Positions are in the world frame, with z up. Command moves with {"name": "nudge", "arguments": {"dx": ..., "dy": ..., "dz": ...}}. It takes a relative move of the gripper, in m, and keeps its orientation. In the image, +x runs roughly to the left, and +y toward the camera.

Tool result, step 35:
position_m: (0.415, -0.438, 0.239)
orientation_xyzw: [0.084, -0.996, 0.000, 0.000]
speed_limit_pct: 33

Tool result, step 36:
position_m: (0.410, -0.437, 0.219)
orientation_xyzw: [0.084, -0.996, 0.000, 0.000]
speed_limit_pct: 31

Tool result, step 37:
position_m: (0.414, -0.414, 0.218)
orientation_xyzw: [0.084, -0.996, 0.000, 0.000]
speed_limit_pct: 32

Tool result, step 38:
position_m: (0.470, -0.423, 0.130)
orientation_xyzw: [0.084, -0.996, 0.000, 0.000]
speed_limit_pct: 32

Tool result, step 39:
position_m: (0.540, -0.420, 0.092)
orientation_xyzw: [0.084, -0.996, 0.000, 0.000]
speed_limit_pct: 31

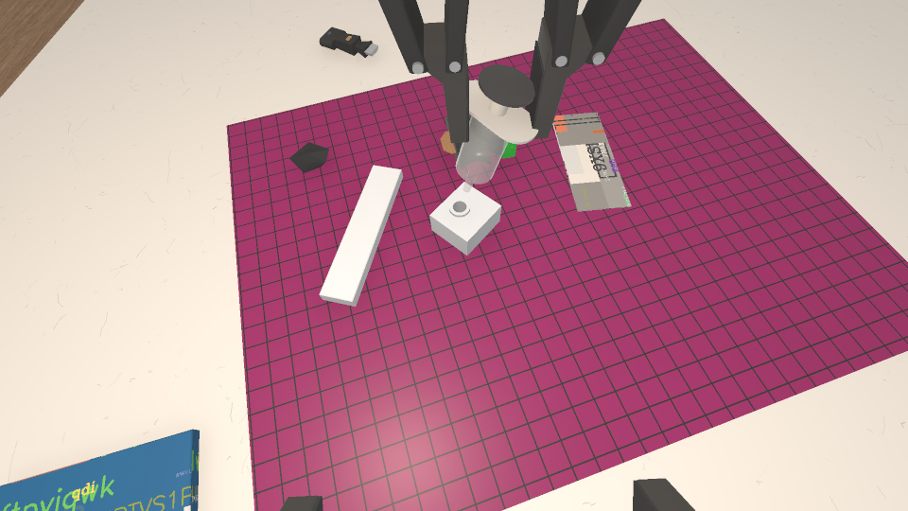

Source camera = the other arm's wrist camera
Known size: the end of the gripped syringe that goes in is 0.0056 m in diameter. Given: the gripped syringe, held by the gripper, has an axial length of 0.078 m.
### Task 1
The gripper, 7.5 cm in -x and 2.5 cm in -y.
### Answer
{"name": "nudge", "arguments": {"dx": -0.075, "dy": -0.025, "dz": 0.000}}

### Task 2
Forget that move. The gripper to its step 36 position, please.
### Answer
{"name": "nudge", "arguments": {"dx": -0.130, "dy": -0.017, "dz": 0.127}}

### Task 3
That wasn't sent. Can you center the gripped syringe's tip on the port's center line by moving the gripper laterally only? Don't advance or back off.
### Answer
{"name": "nudge", "arguments": {"dx": 0.005, "dy": -0.001, "dz": 0.000}}
